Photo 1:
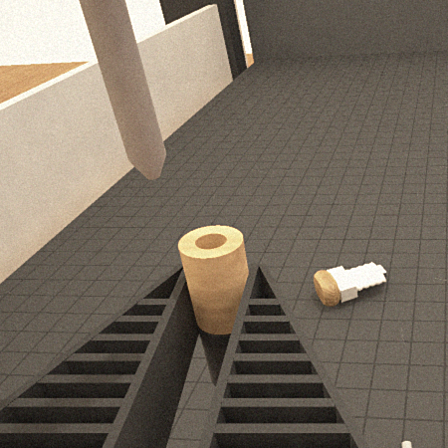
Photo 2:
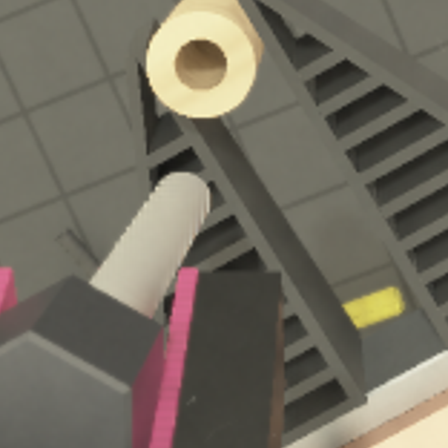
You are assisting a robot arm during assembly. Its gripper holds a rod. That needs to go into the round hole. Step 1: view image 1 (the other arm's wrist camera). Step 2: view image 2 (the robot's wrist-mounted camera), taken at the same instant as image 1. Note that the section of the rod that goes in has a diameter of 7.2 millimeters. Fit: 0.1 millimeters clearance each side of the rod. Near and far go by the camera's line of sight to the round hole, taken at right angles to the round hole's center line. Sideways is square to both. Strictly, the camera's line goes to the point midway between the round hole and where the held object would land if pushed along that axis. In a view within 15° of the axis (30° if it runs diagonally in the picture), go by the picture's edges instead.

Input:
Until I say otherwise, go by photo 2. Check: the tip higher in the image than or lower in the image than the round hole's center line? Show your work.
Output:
Tip at (188, 190), round hole at (200, 65)
Gap along the axis ≈ 21.1 mm
Pushed straight in, it lands at (206, 147)
Its miss has a component of 82.4 px down in the image
Scale that way ≈ 6.98 px/mm
Offset = 82.4 / 6.98 = 11.8 mm
So: lower

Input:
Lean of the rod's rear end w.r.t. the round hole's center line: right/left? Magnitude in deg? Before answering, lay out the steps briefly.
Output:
Tip at (188, 190)
50 mm back along its center line: (95, 339)
If it were straight, that would be at (126, 343)
The difference has a component of 30.9 px left
At about 10.72 px/mm, that's 30.9 / 10.72 = 2.9 mm
Its rear end leans asin(2.9 / 50) = 3° that way, so its tip points right
So: left, 3 degrees

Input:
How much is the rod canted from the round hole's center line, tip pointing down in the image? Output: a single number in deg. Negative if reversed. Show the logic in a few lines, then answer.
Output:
Tip at (188, 190)
50 mm back along its center line: (95, 339)
If it were straight, that would be at (126, 343)
The difference has a component of 3.4 px up in the image
At about 10.17 px/mm, that's 3.4 / 10.17 = 0.3 mm
Its rear end leans asin(0.3 / 50) = 0° that way
So: 0

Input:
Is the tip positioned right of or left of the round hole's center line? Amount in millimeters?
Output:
right, 0.5 mm
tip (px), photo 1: (153, 177)
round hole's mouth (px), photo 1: (211, 241)
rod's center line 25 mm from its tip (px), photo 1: (114, 41)
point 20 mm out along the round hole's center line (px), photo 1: (194, 161)
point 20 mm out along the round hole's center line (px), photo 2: (183, 97)
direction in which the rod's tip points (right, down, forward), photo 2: [0.04, -0.15, 0.99]
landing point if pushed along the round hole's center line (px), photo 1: (175, 265)

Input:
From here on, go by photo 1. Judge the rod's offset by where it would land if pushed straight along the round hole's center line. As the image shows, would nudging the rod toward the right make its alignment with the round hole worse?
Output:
No
